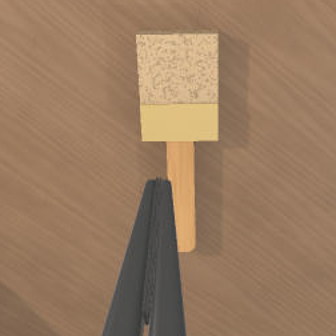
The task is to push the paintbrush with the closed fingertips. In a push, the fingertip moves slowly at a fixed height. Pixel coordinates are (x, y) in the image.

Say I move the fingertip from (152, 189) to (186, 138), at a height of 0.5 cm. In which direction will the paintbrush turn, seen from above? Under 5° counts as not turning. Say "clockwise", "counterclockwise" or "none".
counterclockwise
